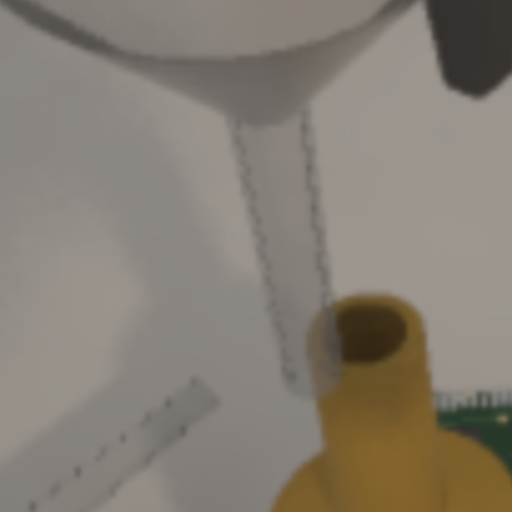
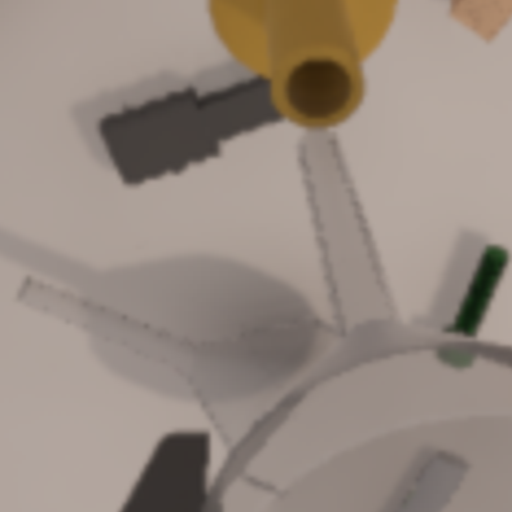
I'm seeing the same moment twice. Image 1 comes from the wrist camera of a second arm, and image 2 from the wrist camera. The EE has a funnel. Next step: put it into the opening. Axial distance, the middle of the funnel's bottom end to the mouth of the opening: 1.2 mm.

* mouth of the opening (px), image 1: [365, 333]
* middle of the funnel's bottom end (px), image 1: [313, 376]
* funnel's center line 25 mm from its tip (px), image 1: [291, 246]
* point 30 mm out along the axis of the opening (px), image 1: [338, 160]
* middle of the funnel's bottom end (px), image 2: [317, 146]
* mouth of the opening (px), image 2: [318, 88]
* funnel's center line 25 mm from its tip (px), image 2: [343, 235]
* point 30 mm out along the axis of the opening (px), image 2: [334, 182]
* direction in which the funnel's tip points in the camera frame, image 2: [-0.16, -0.47, 0.87]
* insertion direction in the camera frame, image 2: [-0.09, -0.42, 0.90]
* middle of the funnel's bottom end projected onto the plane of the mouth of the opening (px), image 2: [317, 142]
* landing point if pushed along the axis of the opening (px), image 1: [314, 382]

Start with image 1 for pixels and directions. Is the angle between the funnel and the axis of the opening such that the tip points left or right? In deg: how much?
1° left

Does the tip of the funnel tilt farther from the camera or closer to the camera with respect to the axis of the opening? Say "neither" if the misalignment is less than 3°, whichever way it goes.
farther

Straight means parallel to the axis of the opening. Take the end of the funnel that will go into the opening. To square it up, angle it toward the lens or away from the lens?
Toward the lens

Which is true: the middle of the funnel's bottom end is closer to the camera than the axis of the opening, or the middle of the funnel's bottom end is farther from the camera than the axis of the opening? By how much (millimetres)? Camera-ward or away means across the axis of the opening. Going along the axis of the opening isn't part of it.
6.6 mm closer

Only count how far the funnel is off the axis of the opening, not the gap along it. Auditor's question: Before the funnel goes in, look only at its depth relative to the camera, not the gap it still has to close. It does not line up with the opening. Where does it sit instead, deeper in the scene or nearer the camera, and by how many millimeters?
Nearer the camera, 6.6 mm
